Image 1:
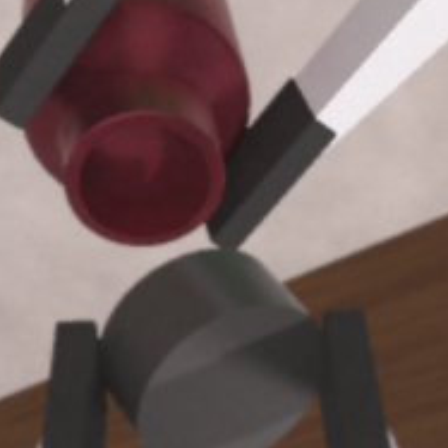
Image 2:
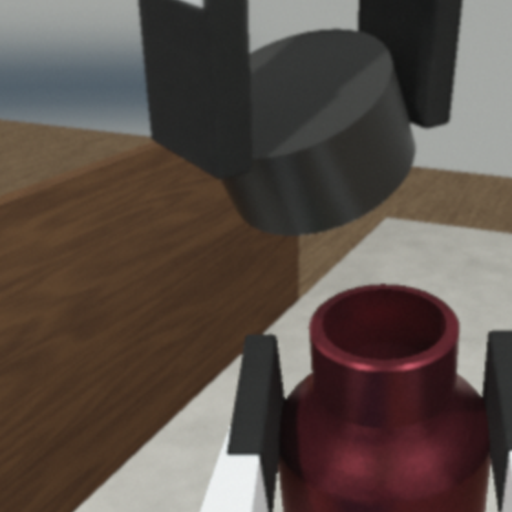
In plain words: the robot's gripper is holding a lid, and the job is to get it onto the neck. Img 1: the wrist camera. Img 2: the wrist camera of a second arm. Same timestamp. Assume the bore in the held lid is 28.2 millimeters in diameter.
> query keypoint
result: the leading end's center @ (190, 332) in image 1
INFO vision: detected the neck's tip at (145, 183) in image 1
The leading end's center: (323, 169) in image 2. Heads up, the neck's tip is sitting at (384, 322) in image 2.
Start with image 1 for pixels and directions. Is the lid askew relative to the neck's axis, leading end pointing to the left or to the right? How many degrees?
20° left
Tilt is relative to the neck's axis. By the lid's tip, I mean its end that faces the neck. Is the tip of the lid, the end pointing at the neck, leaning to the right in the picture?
No
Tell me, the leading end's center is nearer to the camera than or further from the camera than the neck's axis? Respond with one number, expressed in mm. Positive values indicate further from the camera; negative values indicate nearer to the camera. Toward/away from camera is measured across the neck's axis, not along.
10.1
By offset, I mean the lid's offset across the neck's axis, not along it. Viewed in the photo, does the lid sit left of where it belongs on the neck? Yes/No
No
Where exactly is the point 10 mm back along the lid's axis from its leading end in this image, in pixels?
(219, 371)
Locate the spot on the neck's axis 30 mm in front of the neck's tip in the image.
(158, 297)
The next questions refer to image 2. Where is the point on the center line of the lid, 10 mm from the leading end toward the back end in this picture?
(302, 117)
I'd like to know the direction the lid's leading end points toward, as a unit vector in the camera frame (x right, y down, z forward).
[0.26, 0.60, 0.76]
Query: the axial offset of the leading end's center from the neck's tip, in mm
27.0
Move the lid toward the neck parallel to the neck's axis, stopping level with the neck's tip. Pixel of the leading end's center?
(329, 308)
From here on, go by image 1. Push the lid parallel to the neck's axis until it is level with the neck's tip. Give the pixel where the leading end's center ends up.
(175, 229)
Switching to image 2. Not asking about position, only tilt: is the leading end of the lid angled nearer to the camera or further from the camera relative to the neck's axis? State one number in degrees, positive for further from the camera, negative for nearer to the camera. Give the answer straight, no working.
13
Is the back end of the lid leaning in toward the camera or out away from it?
toward
